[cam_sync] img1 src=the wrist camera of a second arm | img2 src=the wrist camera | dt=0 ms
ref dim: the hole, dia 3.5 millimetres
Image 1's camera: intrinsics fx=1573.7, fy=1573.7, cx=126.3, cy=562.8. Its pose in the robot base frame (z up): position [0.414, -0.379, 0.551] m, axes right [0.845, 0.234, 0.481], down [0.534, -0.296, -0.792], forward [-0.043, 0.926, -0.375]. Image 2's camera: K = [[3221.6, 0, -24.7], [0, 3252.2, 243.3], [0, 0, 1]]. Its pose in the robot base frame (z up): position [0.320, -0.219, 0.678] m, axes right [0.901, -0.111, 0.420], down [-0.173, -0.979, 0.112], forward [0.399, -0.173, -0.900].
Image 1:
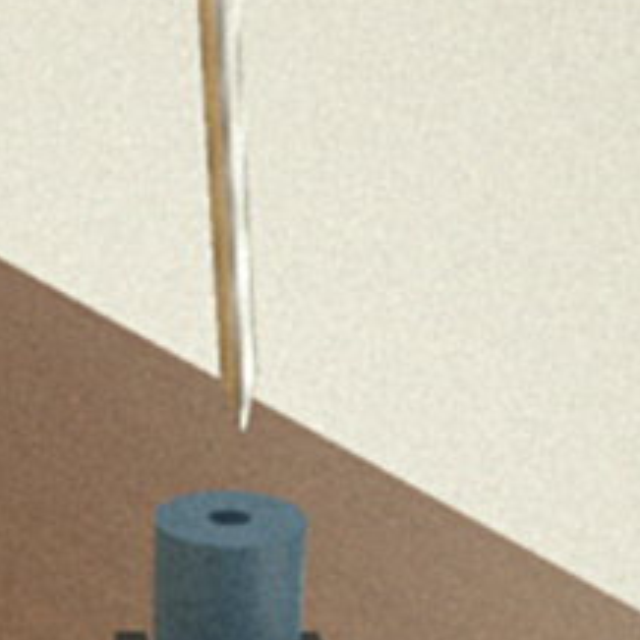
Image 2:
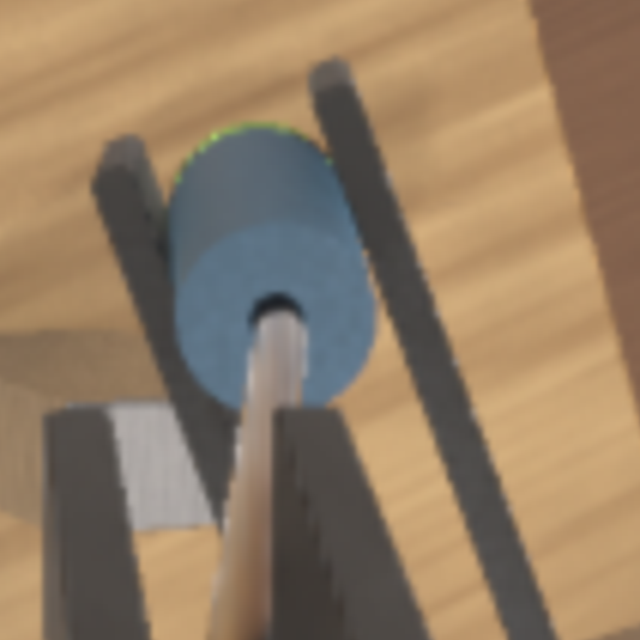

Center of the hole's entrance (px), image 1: [229, 517]
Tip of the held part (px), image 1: [241, 428]
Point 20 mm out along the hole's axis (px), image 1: [238, 268]
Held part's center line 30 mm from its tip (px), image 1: [219, 31]
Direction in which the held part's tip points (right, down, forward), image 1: [0.08, 0.93, 0.37]
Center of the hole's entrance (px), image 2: [276, 320]
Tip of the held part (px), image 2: [283, 315]
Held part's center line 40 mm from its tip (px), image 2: [249, 568]
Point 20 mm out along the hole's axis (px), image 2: [295, 428]
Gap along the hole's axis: 0.67 cm
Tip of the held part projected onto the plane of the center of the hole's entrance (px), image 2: [278, 282]
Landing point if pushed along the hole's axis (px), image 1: [238, 507]

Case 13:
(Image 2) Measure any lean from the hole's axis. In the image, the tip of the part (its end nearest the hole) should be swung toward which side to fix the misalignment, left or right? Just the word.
left

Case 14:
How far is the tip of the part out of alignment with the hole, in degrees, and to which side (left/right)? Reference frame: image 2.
5 degrees, right

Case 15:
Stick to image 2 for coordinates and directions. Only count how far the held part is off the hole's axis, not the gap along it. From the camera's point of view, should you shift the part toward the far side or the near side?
The far side

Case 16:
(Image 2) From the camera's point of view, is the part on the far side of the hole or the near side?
The near side
